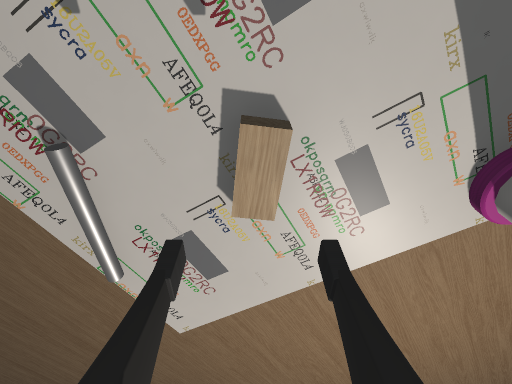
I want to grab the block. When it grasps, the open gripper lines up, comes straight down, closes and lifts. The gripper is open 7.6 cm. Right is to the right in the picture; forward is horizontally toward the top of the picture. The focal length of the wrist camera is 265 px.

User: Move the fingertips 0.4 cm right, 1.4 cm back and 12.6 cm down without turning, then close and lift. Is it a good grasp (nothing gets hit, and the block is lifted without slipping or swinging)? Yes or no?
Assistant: Yes

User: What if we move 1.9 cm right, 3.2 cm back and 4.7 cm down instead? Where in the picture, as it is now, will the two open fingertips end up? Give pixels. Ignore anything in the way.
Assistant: (228, 237) and (325, 237)

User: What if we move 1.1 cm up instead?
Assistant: (180, 264) and (323, 264)

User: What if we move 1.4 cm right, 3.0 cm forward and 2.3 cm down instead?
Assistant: (210, 183) and (340, 183)

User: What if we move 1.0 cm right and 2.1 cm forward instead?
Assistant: (197, 220) and (342, 220)

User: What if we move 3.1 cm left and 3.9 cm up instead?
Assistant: (93, 315) and (266, 314)

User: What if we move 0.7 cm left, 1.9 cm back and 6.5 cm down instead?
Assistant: (197, 210) and (291, 211)

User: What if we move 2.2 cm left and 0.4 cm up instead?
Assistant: (143, 255) and (280, 255)

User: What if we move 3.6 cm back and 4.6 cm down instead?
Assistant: (204, 241) and (300, 241)
